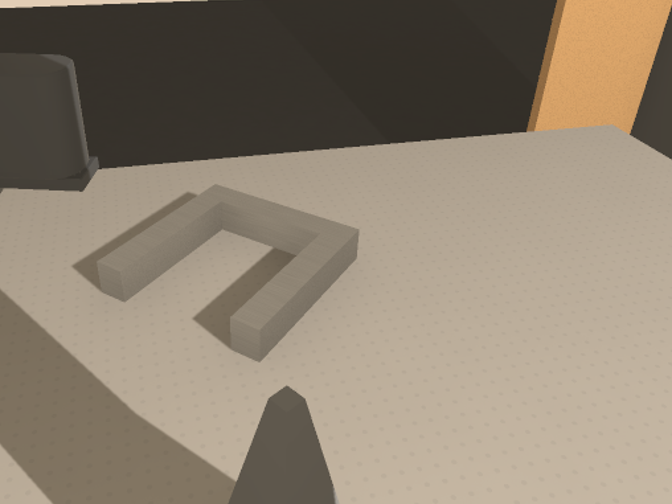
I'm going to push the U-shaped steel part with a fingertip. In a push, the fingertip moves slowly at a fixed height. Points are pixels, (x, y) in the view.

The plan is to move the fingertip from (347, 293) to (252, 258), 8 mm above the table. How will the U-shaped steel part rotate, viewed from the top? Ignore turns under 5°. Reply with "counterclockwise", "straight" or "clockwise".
straight
